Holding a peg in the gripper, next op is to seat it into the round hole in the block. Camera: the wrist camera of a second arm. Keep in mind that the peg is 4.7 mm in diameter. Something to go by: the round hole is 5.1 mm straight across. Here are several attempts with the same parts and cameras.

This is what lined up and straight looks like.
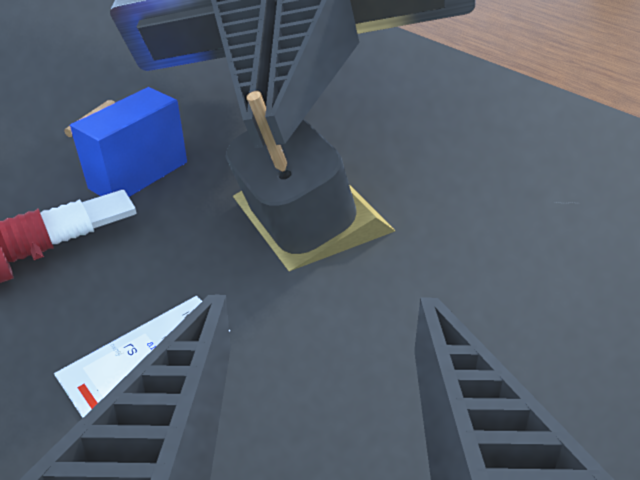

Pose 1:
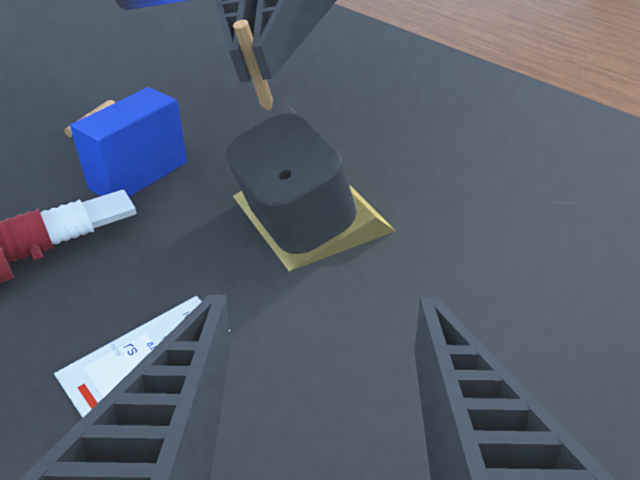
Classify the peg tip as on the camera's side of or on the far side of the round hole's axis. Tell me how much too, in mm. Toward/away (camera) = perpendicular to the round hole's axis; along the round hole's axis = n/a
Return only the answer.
Far side, 8.9 mm
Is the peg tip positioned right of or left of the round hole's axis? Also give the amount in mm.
Right, 3.3 mm
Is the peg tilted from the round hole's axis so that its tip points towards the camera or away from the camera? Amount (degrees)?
Away, 2°
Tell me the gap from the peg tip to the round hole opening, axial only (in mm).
24.0 mm

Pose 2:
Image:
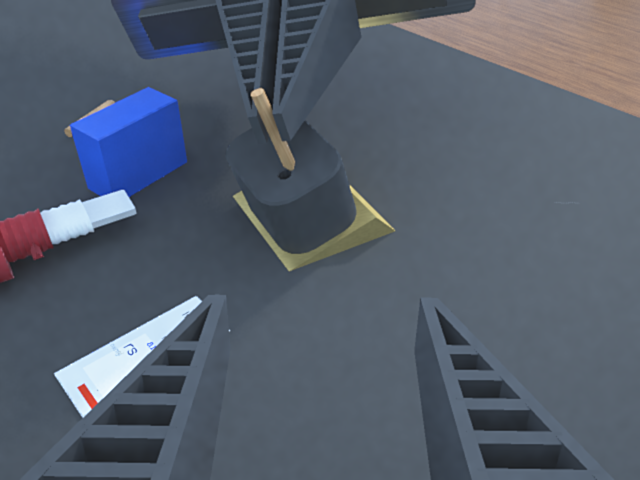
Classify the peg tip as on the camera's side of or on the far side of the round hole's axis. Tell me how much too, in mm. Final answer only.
Far side, 0.9 mm
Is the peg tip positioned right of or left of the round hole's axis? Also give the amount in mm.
Right, 3.1 mm
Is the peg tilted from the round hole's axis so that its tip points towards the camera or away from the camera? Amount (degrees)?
Towards, 6°
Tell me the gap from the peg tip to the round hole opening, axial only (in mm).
0.3 mm

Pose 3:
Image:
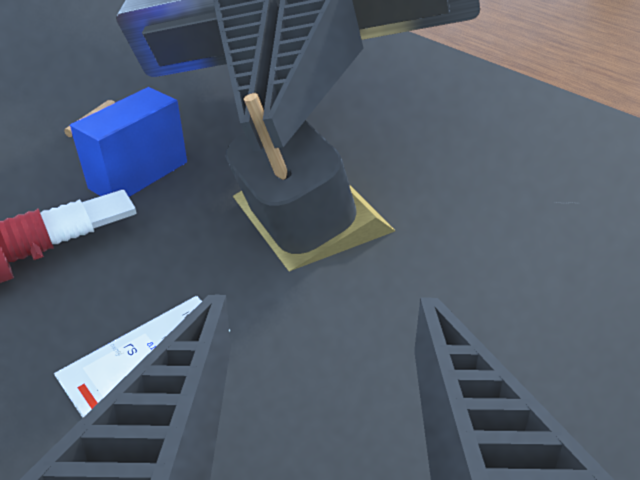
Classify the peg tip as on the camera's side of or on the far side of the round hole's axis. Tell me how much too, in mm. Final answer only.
Camera's side, 4.6 mm
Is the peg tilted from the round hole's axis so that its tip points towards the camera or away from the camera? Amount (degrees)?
Towards, 8°
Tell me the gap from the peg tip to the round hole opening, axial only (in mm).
2.4 mm

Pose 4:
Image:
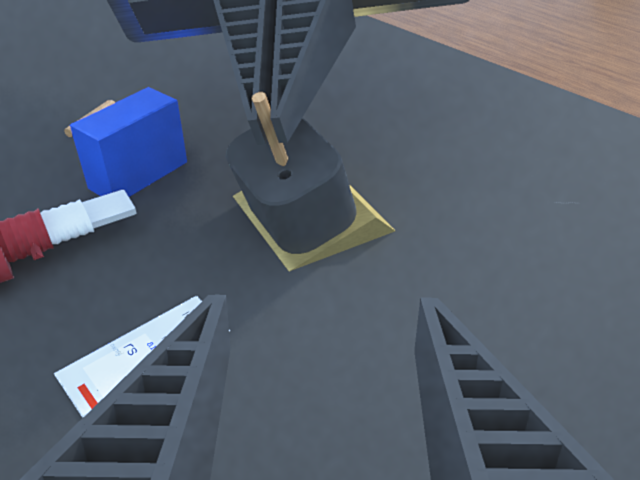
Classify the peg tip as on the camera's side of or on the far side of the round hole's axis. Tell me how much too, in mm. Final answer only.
Far side, 5.0 mm
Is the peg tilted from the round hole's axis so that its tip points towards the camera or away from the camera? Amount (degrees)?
Away, 6°
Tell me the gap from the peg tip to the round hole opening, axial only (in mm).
0.5 mm

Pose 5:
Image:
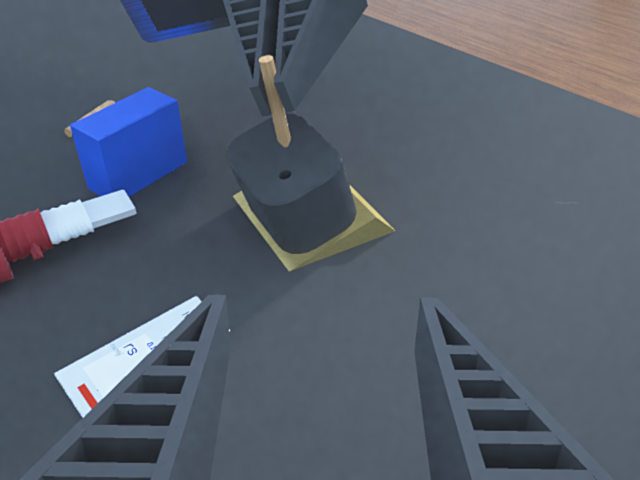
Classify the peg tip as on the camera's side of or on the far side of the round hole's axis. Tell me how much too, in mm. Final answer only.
Far side, 1.0 mm
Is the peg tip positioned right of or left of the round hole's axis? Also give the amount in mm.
Right, 4.2 mm
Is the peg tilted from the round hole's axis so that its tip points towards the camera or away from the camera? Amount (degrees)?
Towards, 5°
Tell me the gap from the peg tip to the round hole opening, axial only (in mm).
11.6 mm

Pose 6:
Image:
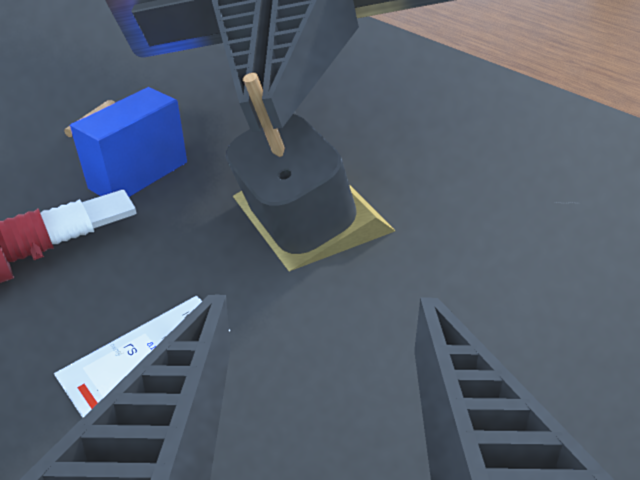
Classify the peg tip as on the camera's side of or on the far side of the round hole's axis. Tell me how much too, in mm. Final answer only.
Camera's side, 0.4 mm
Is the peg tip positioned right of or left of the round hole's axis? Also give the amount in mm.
Right, 1.1 mm
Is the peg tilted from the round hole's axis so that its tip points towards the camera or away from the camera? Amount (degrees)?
0°
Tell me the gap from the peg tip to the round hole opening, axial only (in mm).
9.6 mm

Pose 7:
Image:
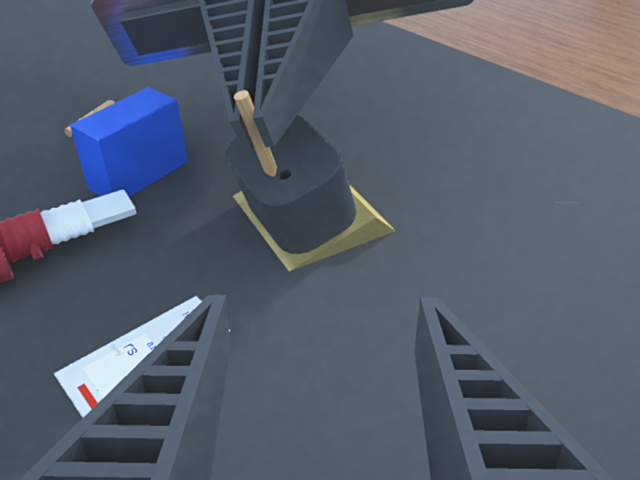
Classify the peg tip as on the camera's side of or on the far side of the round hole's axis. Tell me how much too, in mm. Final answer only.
Camera's side, 9.7 mm
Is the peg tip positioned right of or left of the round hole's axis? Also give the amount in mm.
Left, 4.1 mm
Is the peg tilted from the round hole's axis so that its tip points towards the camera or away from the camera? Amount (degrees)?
Towards, 2°
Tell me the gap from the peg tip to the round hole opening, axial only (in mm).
10.1 mm
